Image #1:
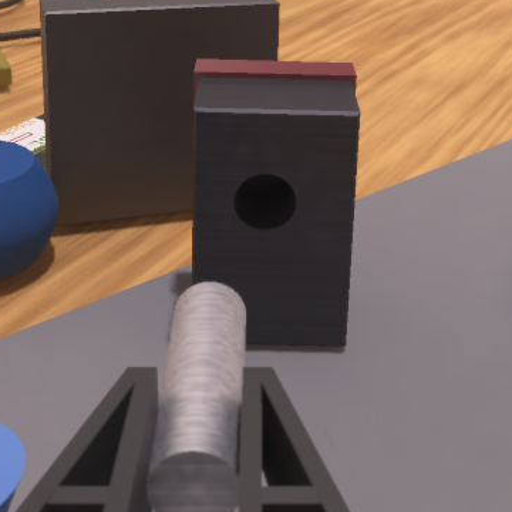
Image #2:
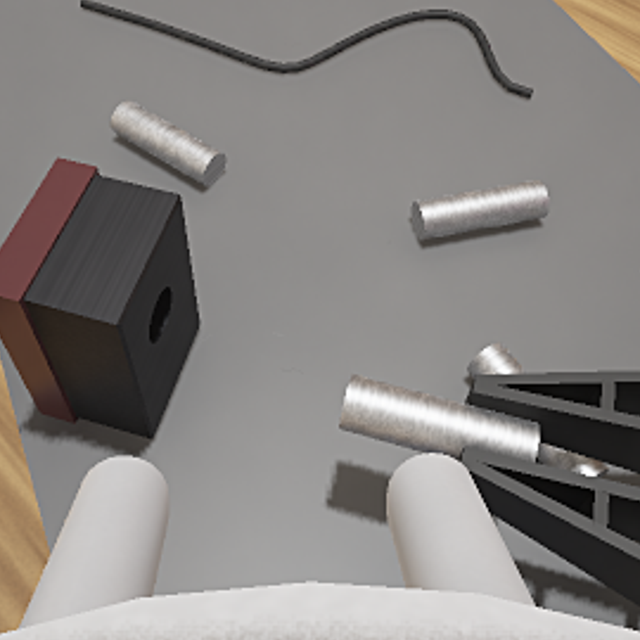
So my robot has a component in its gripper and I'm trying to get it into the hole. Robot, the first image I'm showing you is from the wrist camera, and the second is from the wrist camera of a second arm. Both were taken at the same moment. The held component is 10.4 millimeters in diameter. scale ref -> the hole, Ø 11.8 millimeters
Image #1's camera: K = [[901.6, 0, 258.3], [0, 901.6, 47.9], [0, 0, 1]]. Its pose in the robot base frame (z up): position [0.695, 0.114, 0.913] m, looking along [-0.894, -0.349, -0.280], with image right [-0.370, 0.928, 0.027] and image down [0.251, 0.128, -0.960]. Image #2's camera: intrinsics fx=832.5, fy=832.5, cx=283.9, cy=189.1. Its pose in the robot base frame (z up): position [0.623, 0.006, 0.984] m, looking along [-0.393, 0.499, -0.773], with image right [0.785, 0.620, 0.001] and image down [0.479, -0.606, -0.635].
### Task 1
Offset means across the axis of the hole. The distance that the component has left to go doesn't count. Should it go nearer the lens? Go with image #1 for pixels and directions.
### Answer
No
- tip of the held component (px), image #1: [210, 313]
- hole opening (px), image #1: [265, 202]
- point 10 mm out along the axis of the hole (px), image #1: [265, 227]
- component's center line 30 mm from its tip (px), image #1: [196, 462]
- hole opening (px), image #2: [160, 315]
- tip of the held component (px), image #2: [345, 401]
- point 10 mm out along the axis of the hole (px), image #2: [207, 327]
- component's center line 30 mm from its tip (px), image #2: [507, 445]
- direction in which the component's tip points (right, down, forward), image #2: [-0.96, -0.22, 0.18]
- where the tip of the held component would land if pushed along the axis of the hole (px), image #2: [143, 345]
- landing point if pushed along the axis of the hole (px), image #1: [221, 192]
